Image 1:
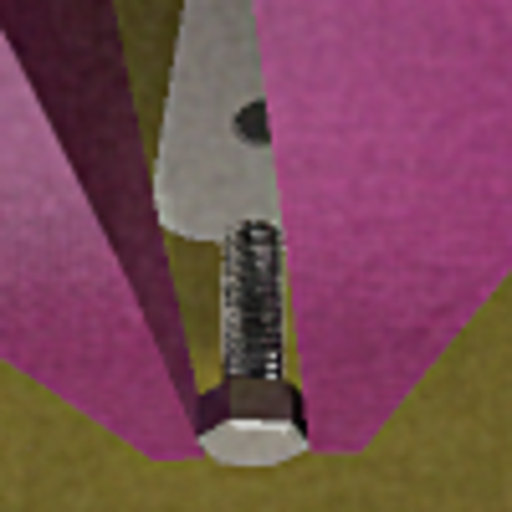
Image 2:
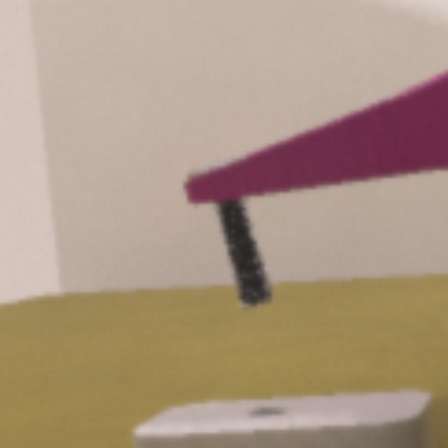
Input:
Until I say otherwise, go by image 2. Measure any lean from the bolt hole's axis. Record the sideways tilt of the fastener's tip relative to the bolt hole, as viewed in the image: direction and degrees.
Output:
Right, 10.2°
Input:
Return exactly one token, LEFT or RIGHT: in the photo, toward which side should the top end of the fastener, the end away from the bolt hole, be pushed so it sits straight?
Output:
RIGHT
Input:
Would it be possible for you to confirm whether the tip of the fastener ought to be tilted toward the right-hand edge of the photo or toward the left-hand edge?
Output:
It ought to be tilted toward the left-hand edge.
